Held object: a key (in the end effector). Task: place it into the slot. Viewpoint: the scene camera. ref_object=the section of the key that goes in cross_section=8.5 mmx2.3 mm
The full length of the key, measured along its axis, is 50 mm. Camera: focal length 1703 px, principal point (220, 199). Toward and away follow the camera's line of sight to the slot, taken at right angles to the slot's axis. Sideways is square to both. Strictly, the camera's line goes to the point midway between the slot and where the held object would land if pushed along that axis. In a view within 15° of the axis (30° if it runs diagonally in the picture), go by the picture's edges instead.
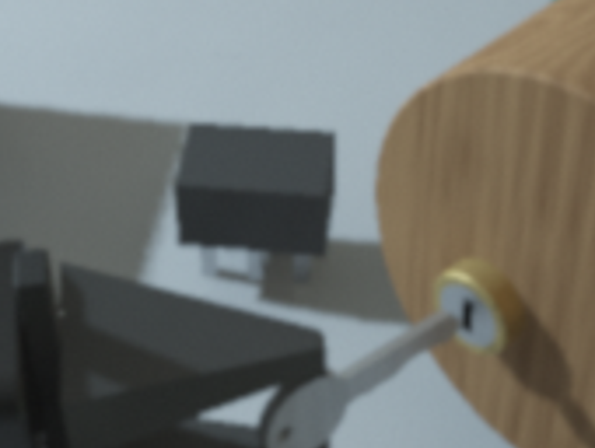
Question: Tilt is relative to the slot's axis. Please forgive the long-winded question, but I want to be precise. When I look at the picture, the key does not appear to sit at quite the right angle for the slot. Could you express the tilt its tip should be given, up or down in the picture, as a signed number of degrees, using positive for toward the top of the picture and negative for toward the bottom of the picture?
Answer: +5°
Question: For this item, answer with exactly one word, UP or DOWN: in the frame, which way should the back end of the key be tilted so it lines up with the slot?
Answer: DOWN
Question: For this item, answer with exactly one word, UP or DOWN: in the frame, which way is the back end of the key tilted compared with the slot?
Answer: UP
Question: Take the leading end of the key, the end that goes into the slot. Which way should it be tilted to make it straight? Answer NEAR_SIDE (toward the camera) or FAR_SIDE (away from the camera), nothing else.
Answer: FAR_SIDE
